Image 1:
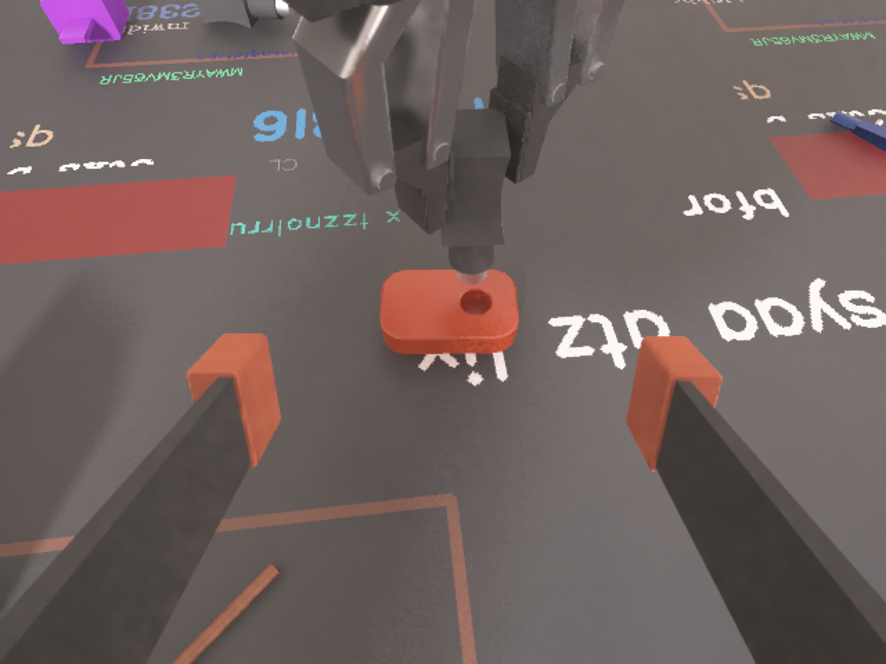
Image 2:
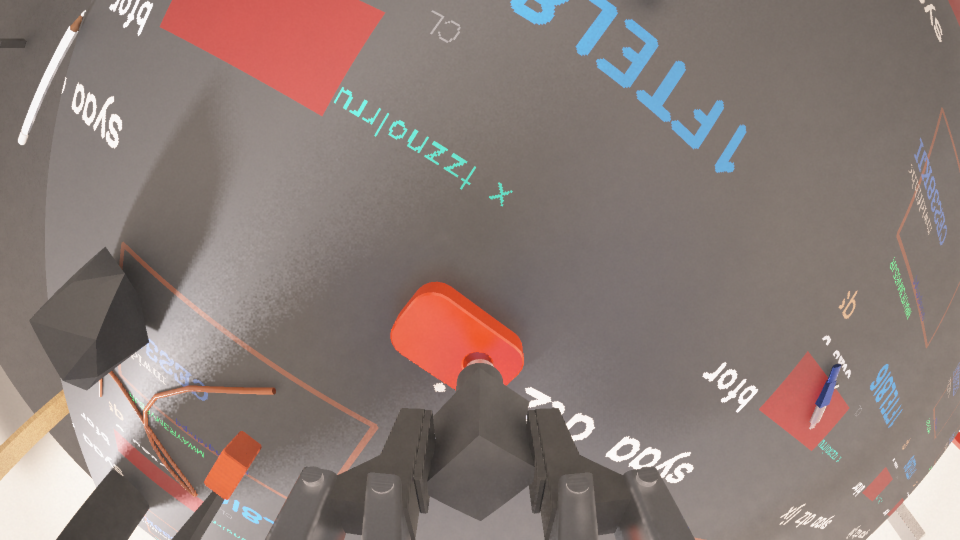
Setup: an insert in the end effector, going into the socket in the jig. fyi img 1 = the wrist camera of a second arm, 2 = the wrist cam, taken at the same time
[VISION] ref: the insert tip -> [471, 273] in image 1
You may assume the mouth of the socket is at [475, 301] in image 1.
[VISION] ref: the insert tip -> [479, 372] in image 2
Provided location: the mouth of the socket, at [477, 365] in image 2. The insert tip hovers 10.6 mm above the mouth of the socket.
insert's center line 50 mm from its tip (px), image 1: [471, 140]
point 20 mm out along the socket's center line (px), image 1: [479, 264]
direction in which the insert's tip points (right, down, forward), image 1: [0.04, 0.60, 0.80]
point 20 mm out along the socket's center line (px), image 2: [475, 399]
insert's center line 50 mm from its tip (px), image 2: [479, 476]
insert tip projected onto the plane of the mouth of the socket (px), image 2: [480, 355]
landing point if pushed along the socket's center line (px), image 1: [470, 291]

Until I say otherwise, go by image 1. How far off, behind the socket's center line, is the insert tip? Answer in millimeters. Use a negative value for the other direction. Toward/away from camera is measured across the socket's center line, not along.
4

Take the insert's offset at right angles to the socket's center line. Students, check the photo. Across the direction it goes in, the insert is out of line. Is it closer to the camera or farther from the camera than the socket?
Farther

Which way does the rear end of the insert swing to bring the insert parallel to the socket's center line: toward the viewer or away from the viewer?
toward

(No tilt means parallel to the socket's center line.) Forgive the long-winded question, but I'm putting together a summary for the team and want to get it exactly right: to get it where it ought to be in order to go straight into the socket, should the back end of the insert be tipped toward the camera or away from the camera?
Toward

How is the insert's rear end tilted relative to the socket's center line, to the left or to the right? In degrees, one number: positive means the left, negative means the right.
3

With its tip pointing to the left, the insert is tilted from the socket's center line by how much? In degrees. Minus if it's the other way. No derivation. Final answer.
-3

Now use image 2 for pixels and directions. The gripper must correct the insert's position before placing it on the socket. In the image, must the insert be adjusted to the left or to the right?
To the left
